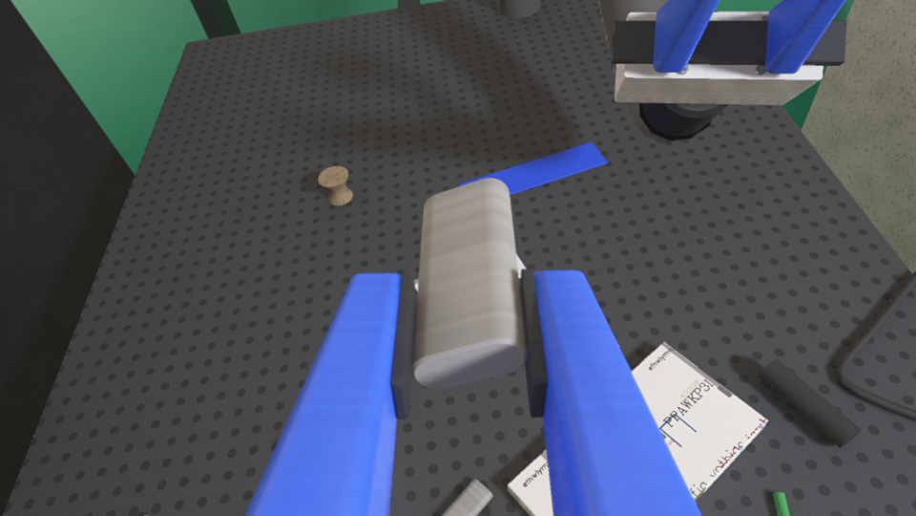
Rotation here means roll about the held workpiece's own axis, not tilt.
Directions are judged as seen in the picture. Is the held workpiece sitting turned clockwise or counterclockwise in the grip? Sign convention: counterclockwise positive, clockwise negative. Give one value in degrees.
20
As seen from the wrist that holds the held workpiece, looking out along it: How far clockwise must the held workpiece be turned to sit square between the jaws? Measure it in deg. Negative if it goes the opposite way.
20
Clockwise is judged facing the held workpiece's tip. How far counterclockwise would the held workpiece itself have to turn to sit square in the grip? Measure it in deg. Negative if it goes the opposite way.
20
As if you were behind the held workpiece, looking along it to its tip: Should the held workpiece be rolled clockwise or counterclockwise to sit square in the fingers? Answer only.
Clockwise
